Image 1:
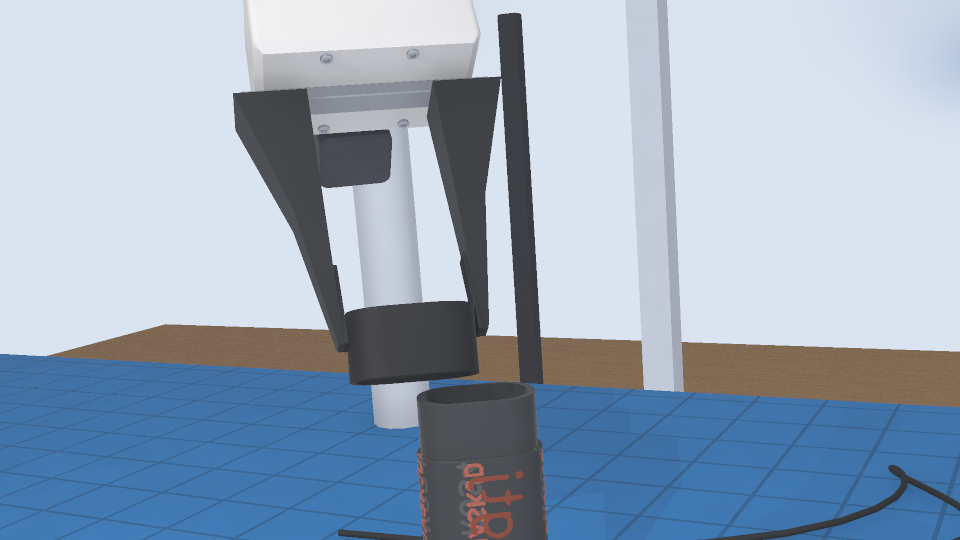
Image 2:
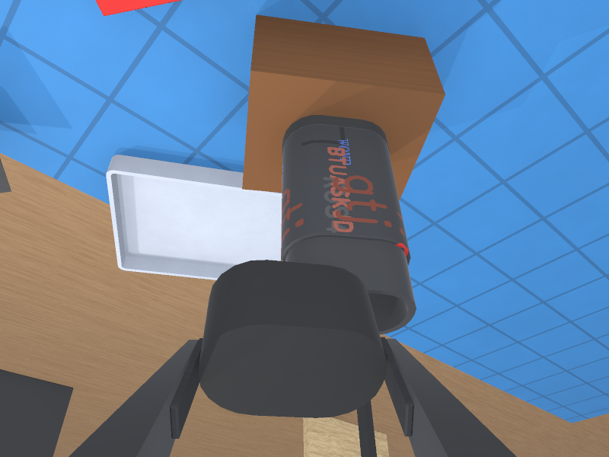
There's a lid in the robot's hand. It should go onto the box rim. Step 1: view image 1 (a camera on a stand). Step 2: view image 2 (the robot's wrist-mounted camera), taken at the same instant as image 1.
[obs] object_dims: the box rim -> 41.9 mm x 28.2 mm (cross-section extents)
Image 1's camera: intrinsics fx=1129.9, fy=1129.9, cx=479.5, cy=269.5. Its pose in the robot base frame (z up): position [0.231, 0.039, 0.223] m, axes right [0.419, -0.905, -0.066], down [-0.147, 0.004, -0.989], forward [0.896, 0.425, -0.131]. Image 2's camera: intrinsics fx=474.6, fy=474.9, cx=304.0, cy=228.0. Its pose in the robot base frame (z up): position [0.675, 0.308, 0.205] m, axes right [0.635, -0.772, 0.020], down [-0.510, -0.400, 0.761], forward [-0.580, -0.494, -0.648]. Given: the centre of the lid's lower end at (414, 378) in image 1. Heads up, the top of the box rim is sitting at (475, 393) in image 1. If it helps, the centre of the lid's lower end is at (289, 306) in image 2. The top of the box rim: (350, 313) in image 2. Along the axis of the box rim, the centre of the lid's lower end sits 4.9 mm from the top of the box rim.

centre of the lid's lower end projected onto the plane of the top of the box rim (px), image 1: (415, 391)

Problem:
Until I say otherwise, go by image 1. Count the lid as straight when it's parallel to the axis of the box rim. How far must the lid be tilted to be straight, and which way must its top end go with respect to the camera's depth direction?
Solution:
17 degrees, top end toward the camera

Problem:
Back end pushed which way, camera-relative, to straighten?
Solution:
Toward the camera.

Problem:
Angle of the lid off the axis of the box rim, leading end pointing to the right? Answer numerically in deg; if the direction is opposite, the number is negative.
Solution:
1
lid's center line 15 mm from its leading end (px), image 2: (292, 345)

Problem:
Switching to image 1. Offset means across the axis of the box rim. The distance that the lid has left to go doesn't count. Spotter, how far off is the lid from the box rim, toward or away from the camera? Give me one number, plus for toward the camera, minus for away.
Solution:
-8.6 mm
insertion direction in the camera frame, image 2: [-0.02, -0.76, 0.65]
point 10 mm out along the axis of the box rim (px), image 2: (352, 342)
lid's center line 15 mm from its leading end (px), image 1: (411, 337)
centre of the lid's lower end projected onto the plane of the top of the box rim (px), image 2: (289, 292)

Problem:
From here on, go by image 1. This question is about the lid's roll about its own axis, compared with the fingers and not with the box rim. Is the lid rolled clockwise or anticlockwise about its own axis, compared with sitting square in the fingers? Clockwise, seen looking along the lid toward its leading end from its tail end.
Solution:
clockwise

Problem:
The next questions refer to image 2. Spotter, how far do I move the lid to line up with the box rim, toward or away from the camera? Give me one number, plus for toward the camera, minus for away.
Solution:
-13.8 mm

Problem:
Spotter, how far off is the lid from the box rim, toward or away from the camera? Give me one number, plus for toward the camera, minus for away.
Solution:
+13.8 mm

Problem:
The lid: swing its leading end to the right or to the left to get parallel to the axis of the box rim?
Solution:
right

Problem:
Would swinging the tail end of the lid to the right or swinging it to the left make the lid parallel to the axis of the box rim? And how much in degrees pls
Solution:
left, 4°
